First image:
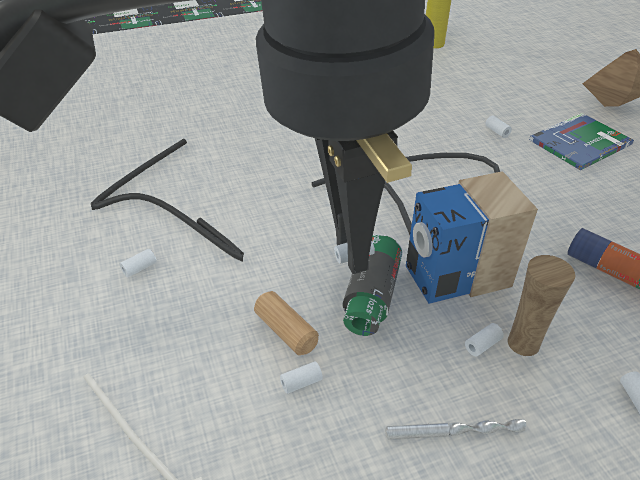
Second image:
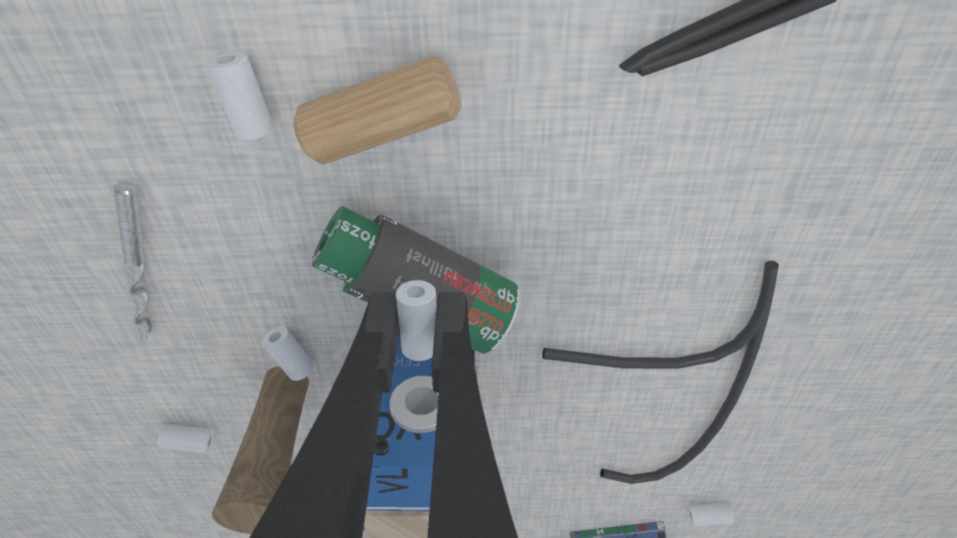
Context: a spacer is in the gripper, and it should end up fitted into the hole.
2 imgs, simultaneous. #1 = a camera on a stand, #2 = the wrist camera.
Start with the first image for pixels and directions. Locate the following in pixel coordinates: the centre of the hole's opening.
(420, 240)
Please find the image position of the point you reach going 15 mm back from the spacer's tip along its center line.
(344, 253)
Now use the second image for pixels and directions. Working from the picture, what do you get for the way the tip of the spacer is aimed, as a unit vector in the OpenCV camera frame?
[0.00, 0.79, 0.61]
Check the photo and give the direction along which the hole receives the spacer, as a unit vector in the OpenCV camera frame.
[-0.02, 0.74, 0.67]
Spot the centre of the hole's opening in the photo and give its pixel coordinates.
(421, 400)
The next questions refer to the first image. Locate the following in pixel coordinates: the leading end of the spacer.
(370, 245)
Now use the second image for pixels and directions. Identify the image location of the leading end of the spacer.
(420, 347)
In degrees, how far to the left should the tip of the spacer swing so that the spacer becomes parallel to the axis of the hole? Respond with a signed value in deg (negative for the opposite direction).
1
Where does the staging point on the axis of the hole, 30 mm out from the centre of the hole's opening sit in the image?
(417, 333)
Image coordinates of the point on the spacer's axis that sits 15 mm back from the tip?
(416, 304)
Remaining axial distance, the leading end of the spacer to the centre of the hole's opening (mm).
28.4 mm
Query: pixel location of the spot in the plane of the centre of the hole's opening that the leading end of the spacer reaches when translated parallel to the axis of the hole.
(424, 410)
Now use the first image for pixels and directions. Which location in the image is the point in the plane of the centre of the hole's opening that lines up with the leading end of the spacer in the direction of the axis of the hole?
(420, 234)
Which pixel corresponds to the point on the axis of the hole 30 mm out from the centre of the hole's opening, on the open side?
(368, 251)
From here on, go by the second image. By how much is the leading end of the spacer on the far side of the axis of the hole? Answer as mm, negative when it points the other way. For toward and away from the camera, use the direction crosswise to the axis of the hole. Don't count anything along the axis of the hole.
-3.6
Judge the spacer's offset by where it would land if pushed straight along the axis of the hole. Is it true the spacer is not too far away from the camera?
Yes
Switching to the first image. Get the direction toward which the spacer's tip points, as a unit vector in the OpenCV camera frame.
[0.94, -0.28, 0.19]
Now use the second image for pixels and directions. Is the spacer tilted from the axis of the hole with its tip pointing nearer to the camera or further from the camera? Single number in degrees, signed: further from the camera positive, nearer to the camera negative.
-5
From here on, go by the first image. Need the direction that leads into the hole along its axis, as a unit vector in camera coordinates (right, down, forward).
[0.95, -0.20, 0.23]
